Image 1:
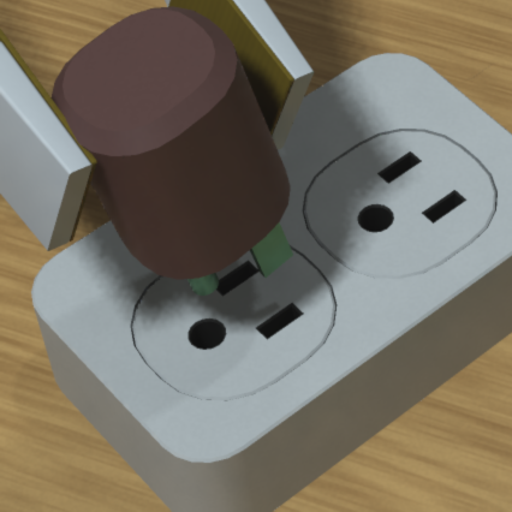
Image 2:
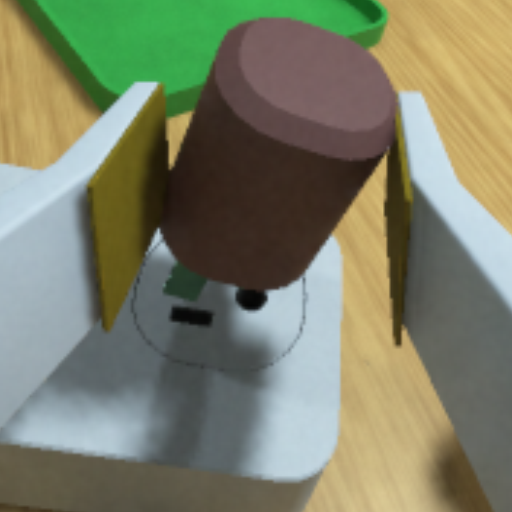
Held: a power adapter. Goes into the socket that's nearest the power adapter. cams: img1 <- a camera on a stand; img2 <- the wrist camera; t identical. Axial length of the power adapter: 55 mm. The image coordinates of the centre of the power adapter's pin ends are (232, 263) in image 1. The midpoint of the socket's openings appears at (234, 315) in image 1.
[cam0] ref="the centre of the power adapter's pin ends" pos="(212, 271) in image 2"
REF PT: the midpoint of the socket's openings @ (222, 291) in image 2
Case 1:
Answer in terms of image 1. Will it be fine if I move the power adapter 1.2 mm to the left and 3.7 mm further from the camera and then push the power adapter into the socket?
No. That move goes the wrong way. Swing the power adapter's upper end 9° to the right, pivoting on its tip. Shift the power adapter 1.2 mm to the left and 3.7 mm nearer to the camera. Then slide it straight in.
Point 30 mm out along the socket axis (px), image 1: (215, 207)
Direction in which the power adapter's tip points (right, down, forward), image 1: [0.13, 0.62, 0.78]
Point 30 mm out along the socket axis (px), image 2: (246, 192)
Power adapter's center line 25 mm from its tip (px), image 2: (253, 193)
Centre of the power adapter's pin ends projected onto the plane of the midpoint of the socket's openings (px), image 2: (206, 301)
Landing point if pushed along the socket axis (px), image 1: (238, 297)
